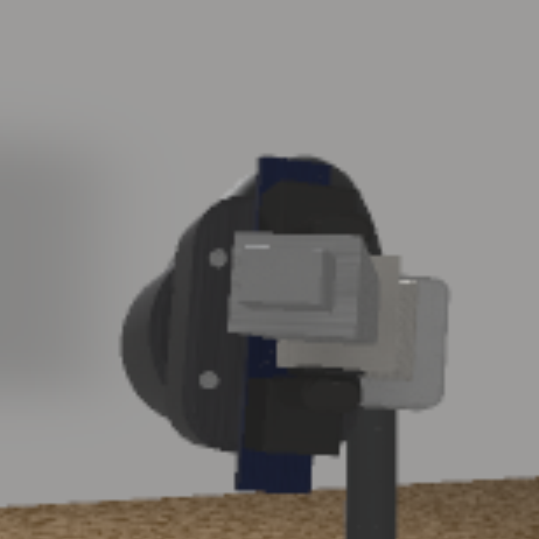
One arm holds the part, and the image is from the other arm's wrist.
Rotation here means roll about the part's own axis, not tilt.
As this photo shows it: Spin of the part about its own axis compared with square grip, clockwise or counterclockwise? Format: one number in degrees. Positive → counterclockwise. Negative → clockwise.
0

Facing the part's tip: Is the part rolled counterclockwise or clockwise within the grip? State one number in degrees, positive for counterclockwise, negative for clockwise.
0

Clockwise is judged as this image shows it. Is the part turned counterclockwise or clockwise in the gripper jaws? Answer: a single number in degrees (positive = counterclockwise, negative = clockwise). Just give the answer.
0

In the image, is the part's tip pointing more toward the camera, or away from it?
Toward

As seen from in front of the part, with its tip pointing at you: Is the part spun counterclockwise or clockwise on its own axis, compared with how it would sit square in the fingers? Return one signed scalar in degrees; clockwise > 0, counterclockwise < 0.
0
